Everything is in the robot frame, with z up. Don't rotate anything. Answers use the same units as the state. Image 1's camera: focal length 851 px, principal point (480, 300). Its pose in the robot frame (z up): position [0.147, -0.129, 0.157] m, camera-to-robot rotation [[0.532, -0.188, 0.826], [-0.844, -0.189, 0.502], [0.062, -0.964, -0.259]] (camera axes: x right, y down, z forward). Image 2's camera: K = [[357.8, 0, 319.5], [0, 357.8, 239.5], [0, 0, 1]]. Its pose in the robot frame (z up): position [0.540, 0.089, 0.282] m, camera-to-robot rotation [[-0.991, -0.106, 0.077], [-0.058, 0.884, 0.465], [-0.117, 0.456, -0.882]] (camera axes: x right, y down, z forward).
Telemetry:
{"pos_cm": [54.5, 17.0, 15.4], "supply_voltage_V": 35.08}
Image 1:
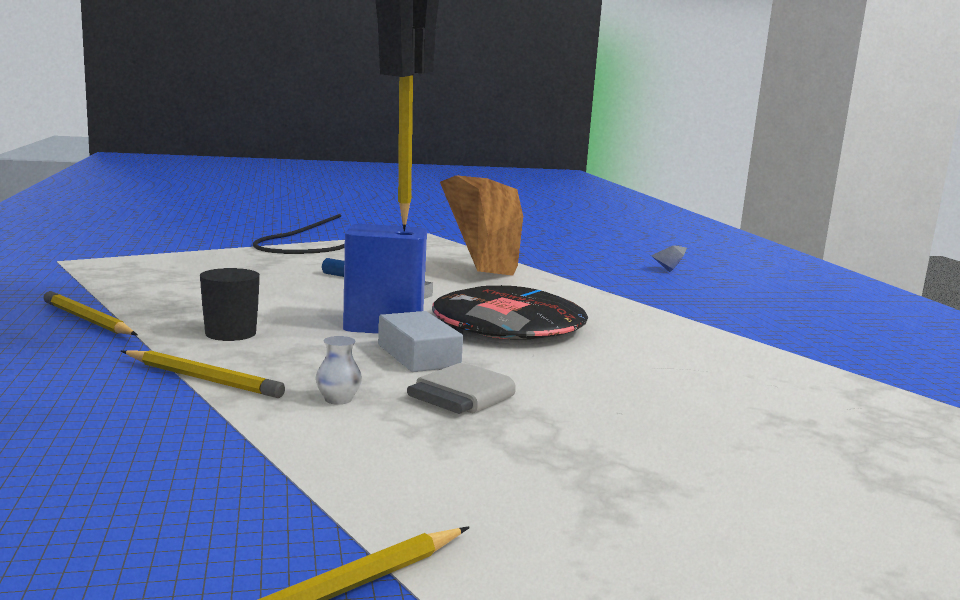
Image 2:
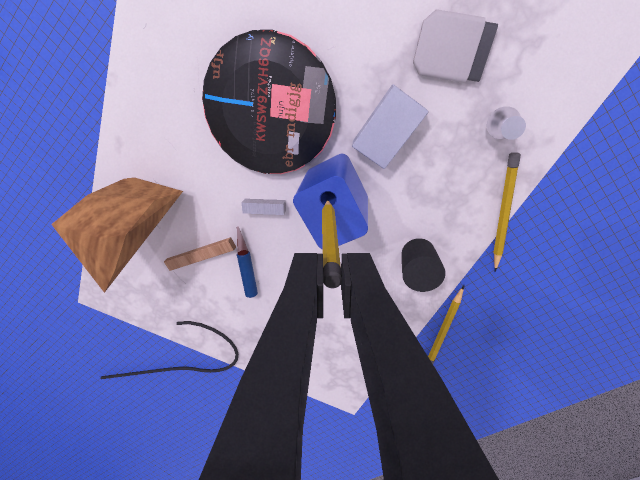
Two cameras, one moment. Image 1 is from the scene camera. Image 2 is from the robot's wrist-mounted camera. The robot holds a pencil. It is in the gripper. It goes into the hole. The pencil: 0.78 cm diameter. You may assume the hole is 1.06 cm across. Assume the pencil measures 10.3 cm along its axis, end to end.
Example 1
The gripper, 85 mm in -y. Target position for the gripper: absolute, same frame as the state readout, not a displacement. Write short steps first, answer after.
Now at [54.5, 17.0, 15.4]
Move by [0.0, -8.5, 0.0]
x: 54.5 + 0.0 = 54.5
y: 17.0 - 8.5 = 8.5
z: 15.4 + 0.0 = 15.4
Answer: [54.5, 8.5, 15.4]
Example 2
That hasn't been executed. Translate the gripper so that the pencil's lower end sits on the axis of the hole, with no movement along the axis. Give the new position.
[54.5, 17.0, 15.4]
